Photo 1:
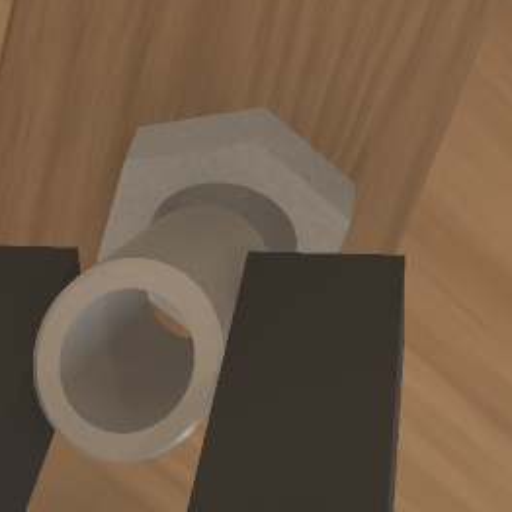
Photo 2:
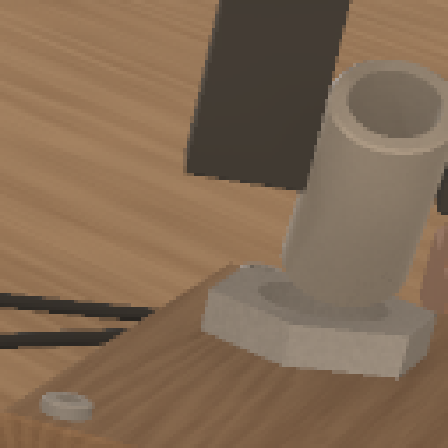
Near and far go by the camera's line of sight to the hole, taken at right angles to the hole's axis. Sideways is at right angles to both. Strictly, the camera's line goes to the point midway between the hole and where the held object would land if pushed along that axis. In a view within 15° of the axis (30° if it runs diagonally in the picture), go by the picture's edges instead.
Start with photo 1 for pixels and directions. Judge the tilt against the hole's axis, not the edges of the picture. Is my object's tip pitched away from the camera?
Yes.
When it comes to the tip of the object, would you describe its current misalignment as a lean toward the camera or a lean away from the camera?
Away
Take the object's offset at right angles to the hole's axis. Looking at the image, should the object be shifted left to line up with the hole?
No
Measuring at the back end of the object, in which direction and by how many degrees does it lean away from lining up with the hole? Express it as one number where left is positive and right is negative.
+7.8°
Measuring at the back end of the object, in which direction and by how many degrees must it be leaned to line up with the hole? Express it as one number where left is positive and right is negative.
-7.8°
